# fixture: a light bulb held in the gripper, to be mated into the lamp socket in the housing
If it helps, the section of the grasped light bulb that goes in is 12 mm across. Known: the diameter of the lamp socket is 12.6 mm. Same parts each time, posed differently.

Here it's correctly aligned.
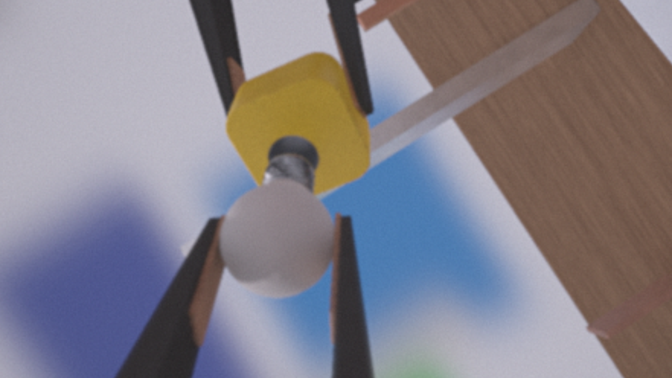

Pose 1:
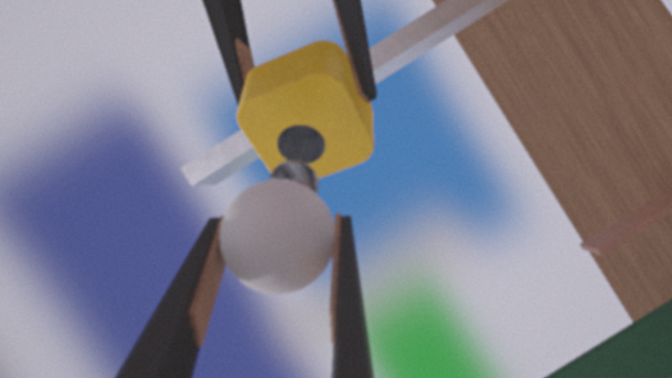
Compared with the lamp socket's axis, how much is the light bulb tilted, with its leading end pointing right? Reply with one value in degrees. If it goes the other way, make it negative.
4.1

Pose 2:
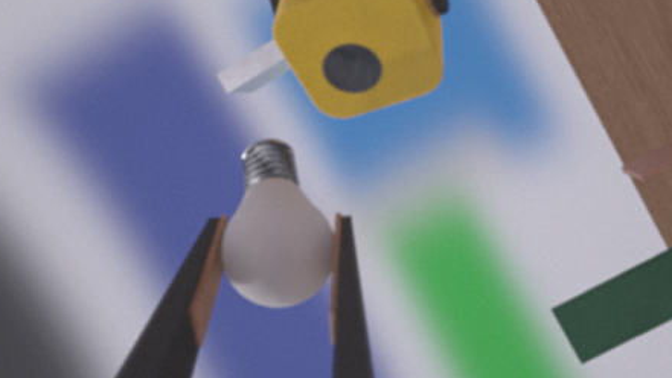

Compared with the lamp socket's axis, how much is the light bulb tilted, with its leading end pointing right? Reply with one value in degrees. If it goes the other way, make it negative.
-14.0

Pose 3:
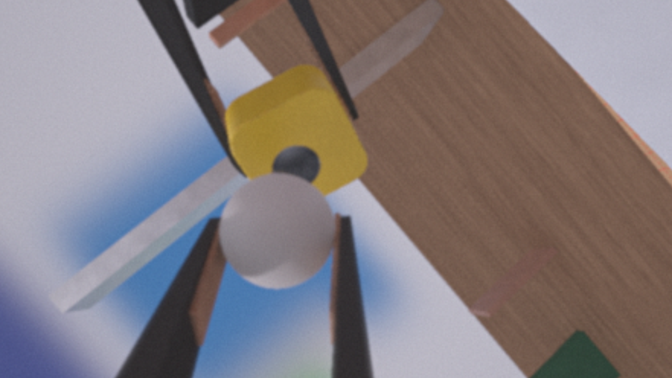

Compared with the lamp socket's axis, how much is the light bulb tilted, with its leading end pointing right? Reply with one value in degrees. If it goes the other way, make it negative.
4.0
